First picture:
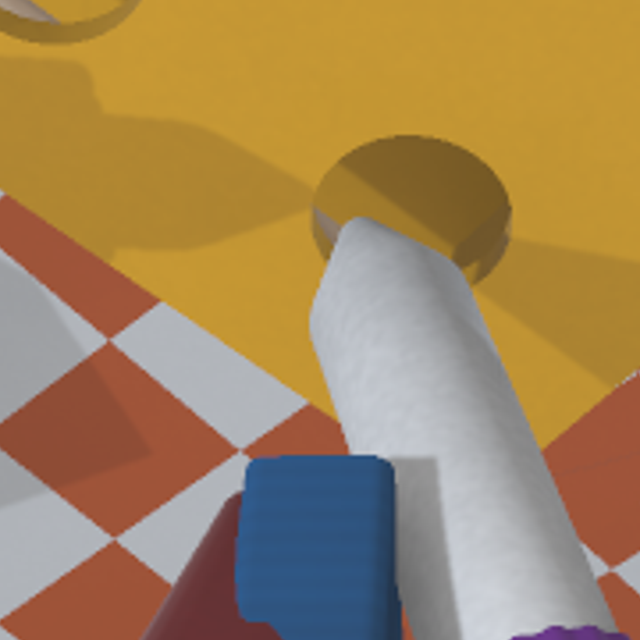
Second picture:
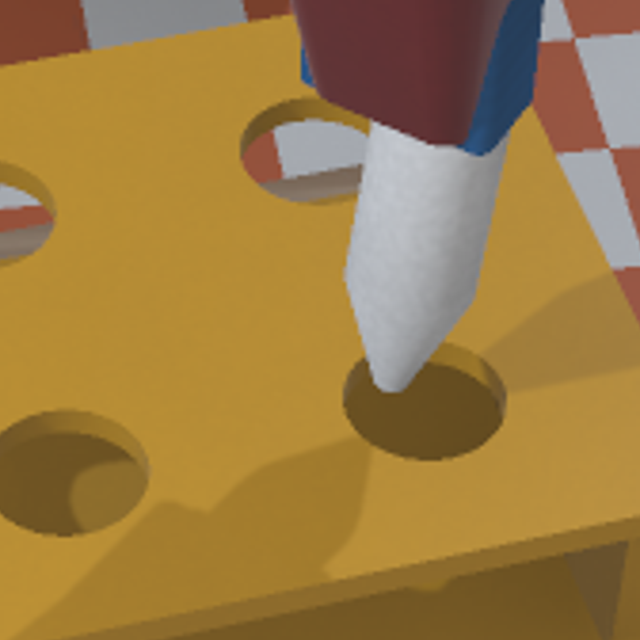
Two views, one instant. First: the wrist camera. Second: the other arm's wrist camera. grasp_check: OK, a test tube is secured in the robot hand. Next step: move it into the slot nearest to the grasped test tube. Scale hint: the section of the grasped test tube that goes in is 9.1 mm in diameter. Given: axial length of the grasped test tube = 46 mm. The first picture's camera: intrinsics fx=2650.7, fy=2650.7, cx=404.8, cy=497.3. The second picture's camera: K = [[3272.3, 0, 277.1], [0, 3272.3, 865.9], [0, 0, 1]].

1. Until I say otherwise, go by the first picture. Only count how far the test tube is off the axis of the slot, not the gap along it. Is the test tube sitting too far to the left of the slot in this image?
Yes

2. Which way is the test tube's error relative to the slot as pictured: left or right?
Left

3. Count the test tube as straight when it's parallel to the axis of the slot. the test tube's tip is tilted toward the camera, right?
no

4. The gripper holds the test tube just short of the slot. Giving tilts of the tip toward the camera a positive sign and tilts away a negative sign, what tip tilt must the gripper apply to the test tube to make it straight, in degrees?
+2°

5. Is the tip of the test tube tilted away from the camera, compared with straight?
Yes

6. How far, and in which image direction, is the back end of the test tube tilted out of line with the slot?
15° to the right

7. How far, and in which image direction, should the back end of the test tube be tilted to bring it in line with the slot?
15° to the left

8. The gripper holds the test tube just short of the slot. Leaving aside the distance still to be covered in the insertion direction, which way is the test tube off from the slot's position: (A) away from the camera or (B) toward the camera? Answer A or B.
B

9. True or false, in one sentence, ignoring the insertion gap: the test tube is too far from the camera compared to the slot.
False, it is not too far from the camera.
